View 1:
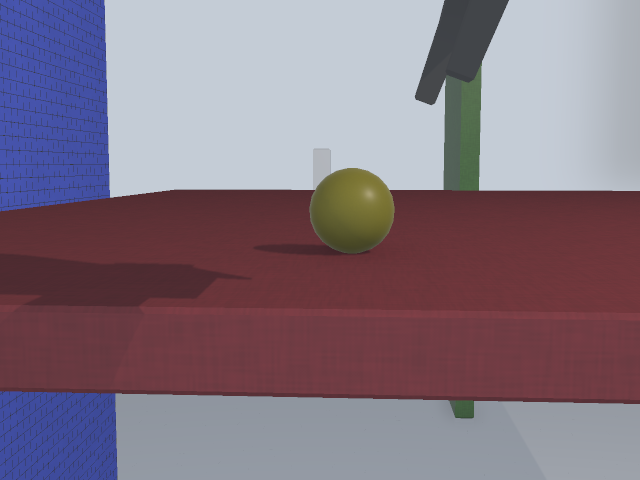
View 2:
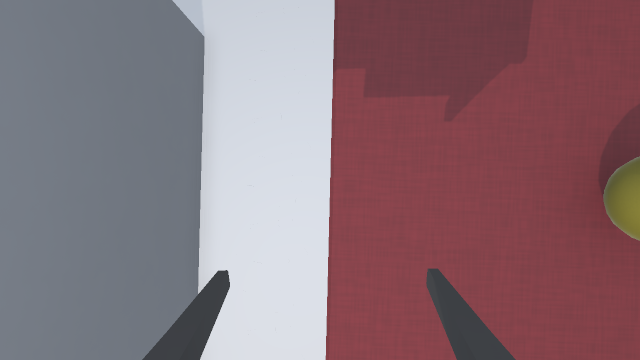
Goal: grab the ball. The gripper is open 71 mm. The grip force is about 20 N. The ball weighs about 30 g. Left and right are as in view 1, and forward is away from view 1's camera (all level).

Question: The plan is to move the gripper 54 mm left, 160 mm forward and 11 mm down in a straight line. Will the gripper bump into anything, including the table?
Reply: No
